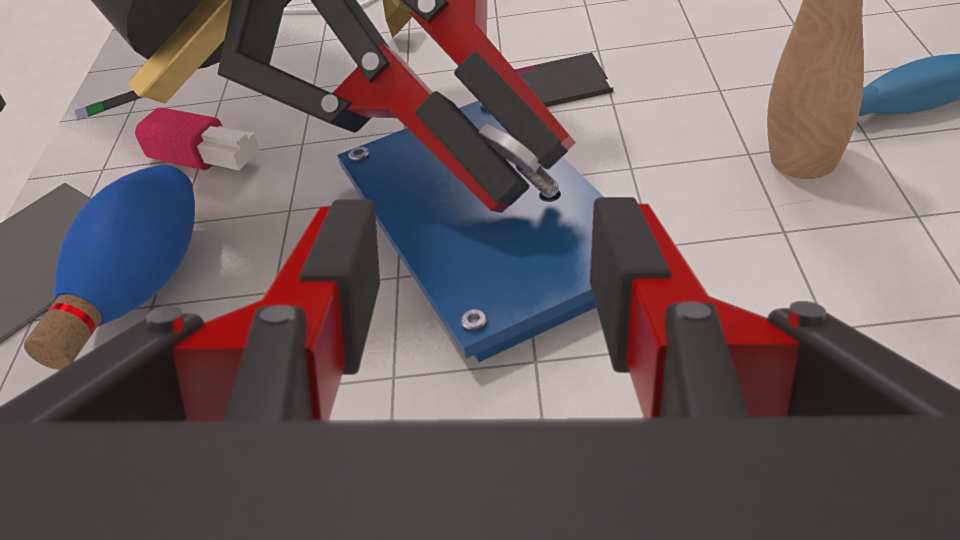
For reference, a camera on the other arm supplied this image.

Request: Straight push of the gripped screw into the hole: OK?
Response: Not yet. Swing the gripped screw's top 28.5° to the right and 12.0° further from the camera, pivoting on its tip. Move the gripped screw 0.6 mm to the left and 2.6 mm further from the camera. Then slide it straight in.
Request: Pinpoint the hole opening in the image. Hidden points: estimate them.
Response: (549,194)
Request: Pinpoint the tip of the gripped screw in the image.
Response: (551,189)
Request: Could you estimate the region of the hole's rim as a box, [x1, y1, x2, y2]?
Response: [538, 187, 560, 202]
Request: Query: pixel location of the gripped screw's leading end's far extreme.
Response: (550,183)
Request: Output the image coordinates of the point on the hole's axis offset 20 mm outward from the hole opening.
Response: (544,135)
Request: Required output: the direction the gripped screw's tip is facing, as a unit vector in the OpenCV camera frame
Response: [0.58, 0.44, 0.68]
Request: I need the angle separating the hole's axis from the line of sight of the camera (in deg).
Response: 50.5°
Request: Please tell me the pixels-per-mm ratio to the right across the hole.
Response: 3.7
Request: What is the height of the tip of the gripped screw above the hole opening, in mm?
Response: 3.8 mm
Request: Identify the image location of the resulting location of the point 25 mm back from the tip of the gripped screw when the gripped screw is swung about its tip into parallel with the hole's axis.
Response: (545,111)
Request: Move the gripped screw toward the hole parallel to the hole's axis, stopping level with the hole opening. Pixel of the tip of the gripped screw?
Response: (552,200)
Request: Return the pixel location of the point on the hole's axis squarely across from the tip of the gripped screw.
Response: (549,184)
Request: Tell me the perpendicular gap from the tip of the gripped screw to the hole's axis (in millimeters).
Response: 2.7 mm
